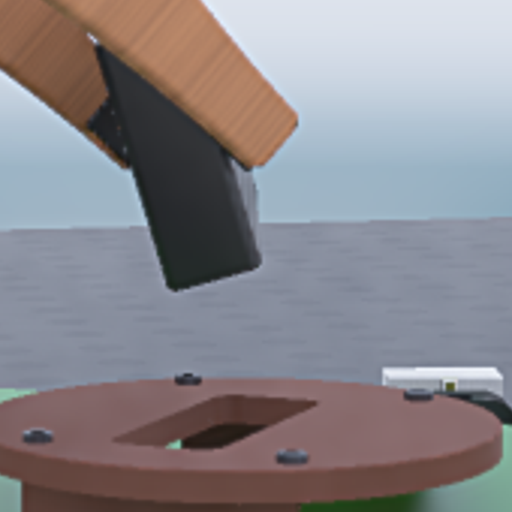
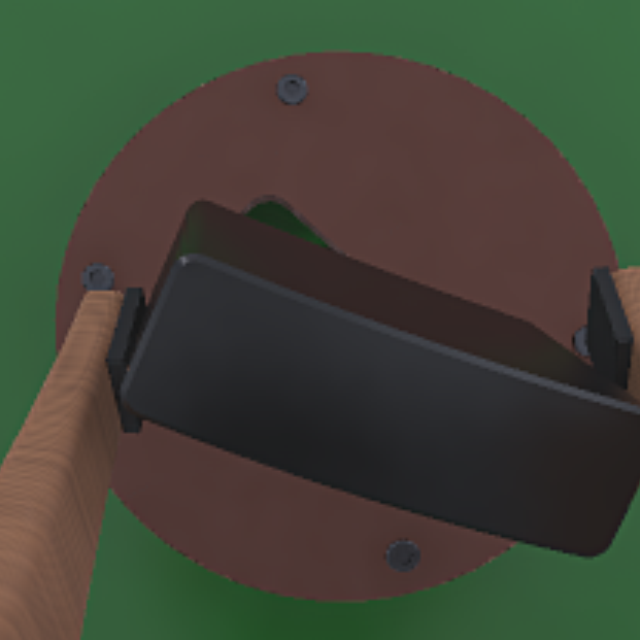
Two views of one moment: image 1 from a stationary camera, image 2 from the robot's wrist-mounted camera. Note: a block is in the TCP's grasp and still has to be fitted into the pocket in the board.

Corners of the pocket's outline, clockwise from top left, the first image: [102, 442], [222, 393], [327, 401], [215, 451]
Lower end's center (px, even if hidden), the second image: [347, 321]
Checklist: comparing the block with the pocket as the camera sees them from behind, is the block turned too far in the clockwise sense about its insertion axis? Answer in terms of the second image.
No
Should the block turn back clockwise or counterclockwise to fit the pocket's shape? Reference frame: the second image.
clockwise
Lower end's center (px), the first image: [214, 239]
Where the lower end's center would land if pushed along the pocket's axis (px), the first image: [213, 419]
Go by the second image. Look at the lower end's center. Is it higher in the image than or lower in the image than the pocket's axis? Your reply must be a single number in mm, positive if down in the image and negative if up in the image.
0.5
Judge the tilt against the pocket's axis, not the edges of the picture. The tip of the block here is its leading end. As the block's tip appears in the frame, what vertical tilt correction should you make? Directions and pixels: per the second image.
Tip tilted down
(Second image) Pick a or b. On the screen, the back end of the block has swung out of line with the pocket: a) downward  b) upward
a
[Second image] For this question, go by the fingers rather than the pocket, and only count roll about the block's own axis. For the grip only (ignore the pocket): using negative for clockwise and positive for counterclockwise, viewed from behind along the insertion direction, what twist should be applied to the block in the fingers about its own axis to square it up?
25.0°
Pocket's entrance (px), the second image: [346, 338]
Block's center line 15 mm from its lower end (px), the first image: [193, 169]
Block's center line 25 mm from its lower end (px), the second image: [371, 364]
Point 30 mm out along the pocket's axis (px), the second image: [357, 322]
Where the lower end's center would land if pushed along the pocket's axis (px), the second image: [336, 341]
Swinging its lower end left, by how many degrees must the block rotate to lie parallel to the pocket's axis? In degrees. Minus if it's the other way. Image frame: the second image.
-3.7
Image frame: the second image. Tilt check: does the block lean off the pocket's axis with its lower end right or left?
Left
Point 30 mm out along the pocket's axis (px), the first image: [220, 273]
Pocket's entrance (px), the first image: [219, 420]
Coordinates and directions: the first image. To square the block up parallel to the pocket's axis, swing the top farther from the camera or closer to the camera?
Farther
